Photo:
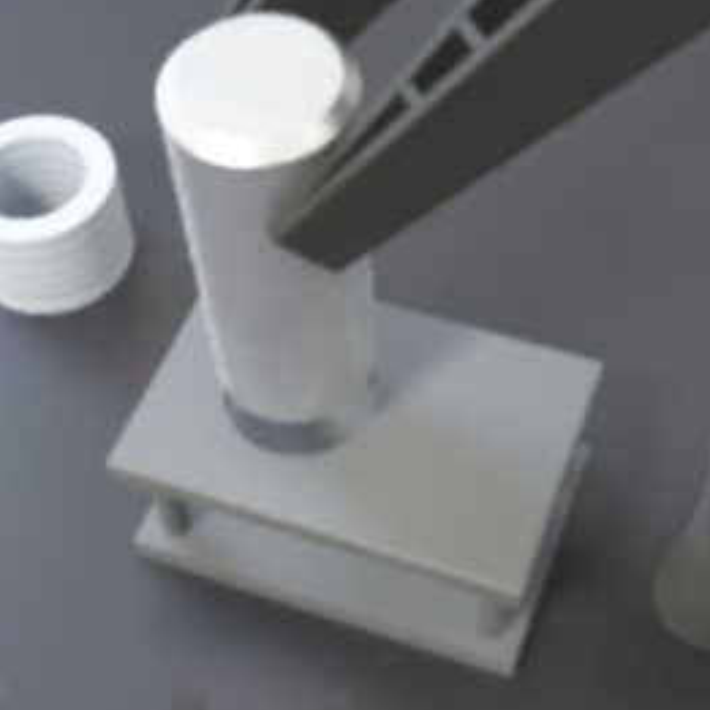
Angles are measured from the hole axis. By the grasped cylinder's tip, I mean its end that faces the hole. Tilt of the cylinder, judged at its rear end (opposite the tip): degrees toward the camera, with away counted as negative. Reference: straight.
3°
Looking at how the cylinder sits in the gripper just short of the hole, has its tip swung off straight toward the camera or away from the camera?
Its tip has swung 3° away from the camera.
